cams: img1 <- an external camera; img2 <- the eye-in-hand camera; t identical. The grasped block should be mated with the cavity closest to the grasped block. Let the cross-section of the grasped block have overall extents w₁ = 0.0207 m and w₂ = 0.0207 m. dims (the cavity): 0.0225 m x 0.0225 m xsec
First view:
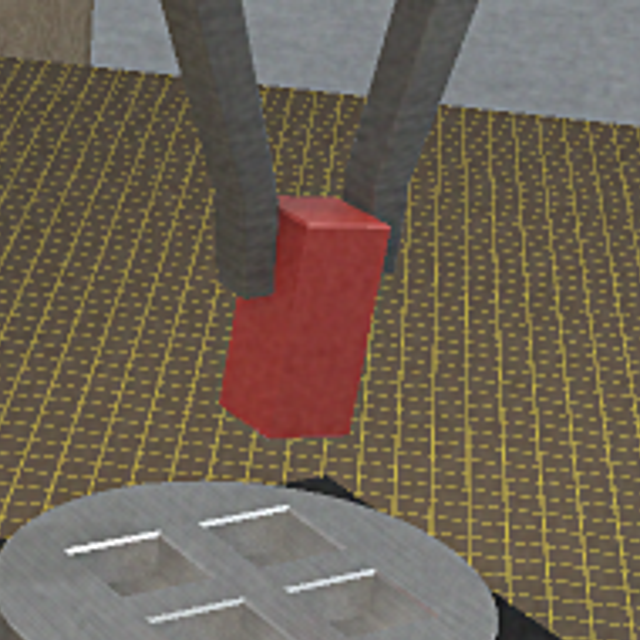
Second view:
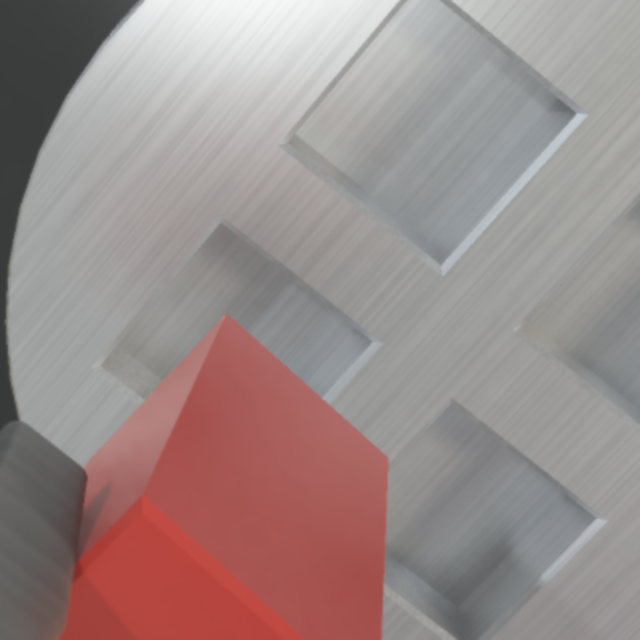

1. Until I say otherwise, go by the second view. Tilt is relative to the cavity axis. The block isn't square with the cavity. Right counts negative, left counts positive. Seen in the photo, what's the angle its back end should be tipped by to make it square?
-6°
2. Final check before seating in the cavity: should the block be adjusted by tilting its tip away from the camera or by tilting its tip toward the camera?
It should be adjusted by tilting its tip 3° toward the camera.
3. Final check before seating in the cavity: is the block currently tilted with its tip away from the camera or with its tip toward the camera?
It is tilted with its tip 3° away from the camera.
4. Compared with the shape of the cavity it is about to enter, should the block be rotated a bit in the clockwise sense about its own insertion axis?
No
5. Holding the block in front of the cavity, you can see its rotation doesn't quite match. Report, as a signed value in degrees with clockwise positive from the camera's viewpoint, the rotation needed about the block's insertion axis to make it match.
-2 degrees
